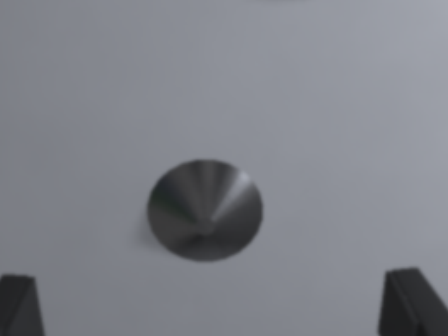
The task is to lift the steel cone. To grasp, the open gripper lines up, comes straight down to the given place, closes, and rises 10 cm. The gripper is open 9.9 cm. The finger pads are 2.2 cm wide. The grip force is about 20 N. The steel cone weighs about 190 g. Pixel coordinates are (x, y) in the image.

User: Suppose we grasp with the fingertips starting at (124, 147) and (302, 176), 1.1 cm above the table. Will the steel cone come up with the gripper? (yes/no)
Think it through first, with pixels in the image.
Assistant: Way in: clear.
Between the pads: nothing. They close 0.6 cm short of it.
Answer: no
